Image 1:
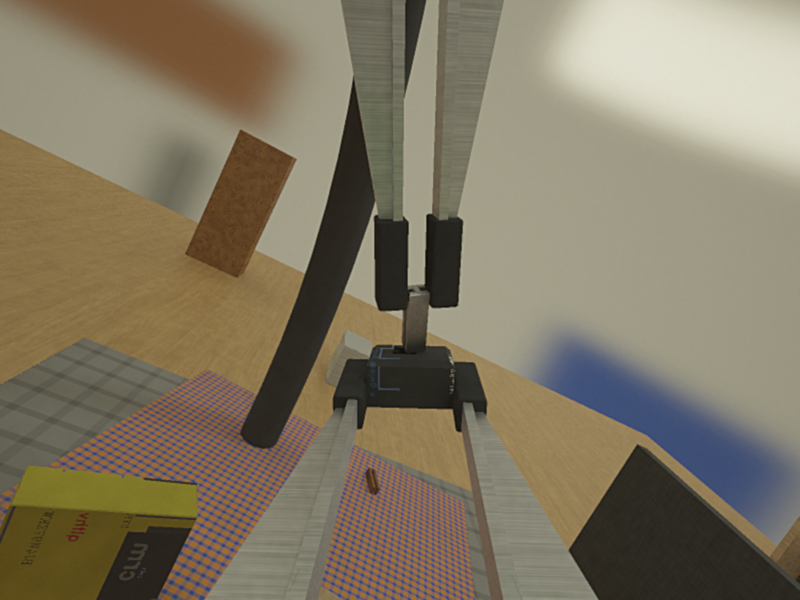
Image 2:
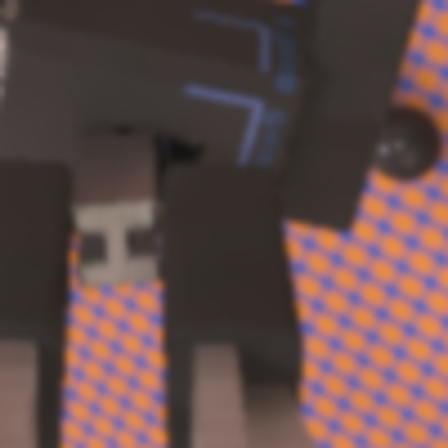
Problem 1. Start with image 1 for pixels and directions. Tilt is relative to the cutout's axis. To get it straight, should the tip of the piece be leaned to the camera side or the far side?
Lean it 19° to the camera side.
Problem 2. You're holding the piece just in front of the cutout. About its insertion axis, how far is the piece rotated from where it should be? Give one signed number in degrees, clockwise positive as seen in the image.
-18°
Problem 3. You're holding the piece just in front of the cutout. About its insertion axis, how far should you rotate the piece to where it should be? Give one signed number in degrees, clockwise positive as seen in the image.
+18°
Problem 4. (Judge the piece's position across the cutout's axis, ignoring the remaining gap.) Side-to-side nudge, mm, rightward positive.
-4 mm
